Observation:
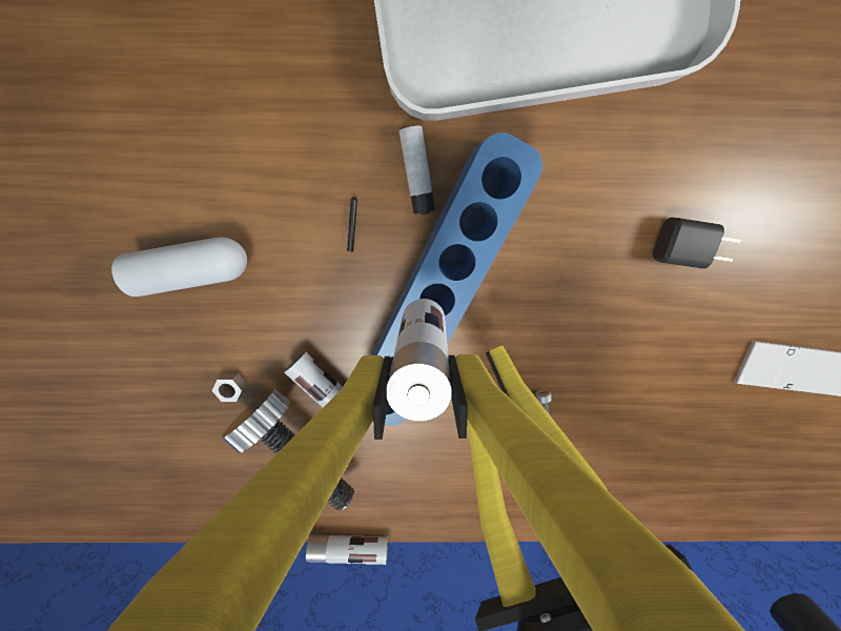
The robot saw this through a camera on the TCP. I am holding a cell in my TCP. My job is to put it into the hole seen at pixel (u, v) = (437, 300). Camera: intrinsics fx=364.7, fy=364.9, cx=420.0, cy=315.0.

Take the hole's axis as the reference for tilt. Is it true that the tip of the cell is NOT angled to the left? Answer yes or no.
yes
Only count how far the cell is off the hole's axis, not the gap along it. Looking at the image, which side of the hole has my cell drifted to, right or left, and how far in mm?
Left, 8.6 mm
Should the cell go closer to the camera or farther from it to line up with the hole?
Farther
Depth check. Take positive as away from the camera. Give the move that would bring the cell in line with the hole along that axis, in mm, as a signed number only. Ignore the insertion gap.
+3.5
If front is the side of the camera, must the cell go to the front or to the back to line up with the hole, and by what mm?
To the back, 3.5 mm.
